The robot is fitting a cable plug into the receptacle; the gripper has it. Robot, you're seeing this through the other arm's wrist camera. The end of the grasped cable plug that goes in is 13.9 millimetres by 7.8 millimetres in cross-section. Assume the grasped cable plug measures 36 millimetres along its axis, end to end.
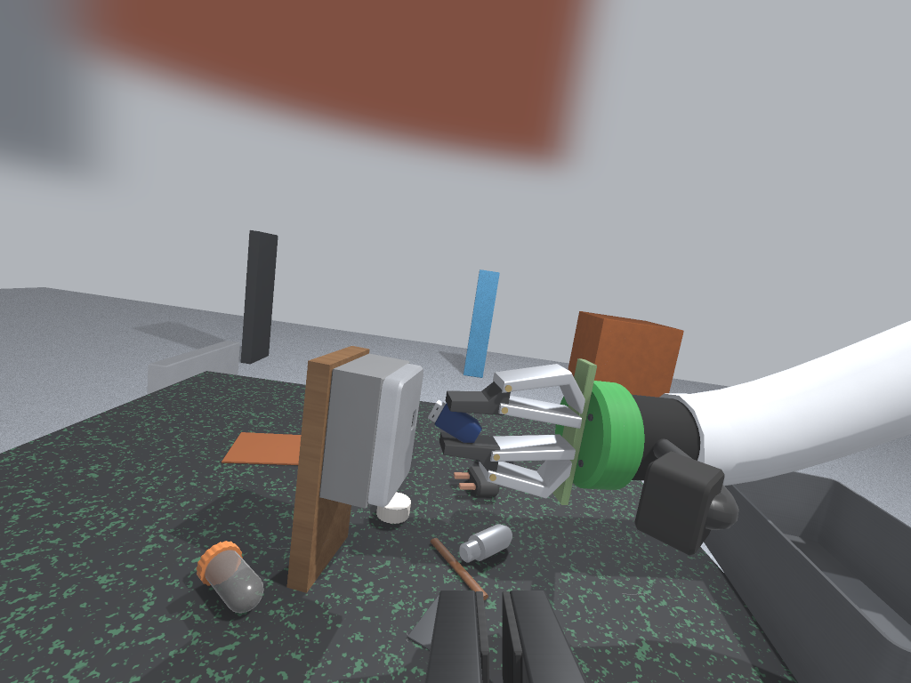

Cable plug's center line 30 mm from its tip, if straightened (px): [475, 417]
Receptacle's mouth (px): [413, 419]
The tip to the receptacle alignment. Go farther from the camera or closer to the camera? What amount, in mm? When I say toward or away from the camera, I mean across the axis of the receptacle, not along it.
Can't tell exactly from this view: somewhere between 4.0 mm closer and 10.0 mm farther. I'd look again from closer, or from another side.
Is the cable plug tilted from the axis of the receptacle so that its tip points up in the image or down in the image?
Up
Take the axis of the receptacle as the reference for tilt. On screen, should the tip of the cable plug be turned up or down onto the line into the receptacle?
down
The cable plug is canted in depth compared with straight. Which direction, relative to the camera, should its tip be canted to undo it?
Away from the camera
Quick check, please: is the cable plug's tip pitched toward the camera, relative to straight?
Yes
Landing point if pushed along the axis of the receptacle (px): [414, 405]
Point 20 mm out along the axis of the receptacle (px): [441, 425]
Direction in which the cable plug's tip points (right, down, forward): [-0.86, -0.50, 0.11]
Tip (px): [433, 408]
